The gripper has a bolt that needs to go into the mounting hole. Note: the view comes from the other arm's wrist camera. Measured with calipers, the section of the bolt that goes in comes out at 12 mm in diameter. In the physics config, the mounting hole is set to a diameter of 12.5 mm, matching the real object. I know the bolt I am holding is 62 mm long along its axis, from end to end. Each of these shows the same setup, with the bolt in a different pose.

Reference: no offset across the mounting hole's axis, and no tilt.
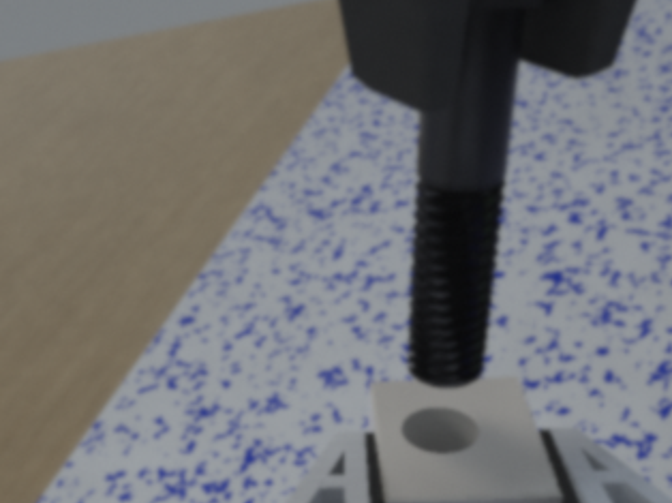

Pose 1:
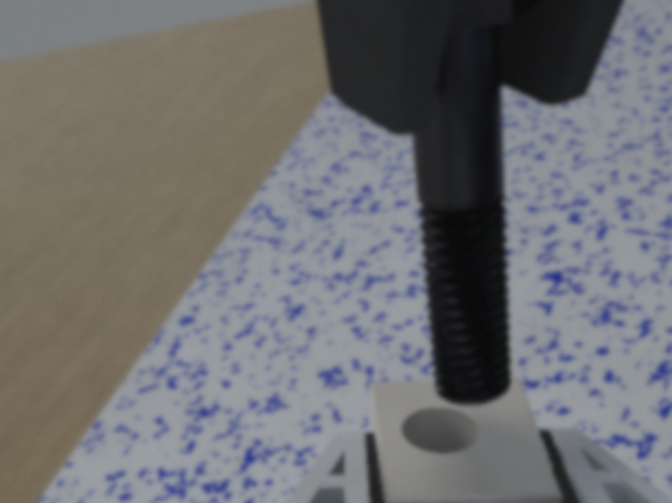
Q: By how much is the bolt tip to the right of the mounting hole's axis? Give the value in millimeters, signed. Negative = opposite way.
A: 4.5
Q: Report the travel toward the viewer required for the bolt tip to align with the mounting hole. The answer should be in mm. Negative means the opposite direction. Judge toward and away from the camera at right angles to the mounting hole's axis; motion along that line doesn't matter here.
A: -0.2
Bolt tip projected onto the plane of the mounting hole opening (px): x=468, y=432

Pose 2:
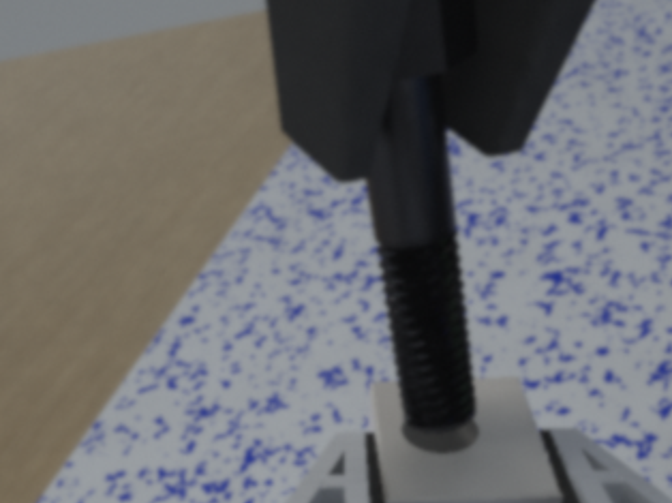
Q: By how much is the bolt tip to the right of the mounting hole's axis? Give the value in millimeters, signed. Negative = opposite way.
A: -0.1
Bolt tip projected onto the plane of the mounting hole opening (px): x=439, y=429

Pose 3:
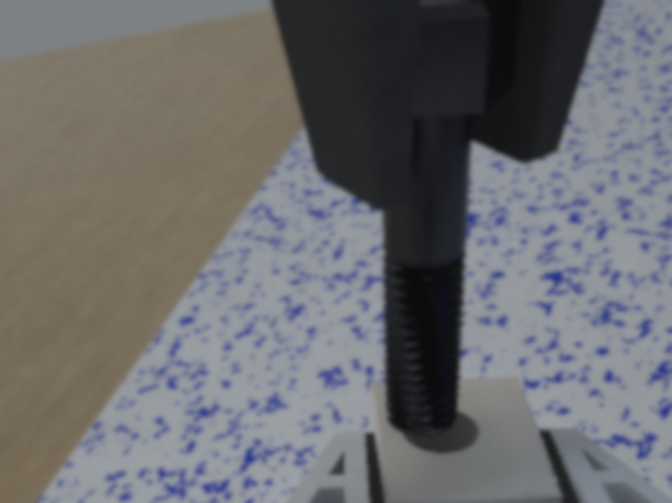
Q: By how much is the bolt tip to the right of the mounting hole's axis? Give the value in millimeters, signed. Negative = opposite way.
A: -3.1
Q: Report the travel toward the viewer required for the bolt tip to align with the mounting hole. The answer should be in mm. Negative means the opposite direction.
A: 2.7
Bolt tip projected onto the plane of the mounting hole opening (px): x=421, y=418
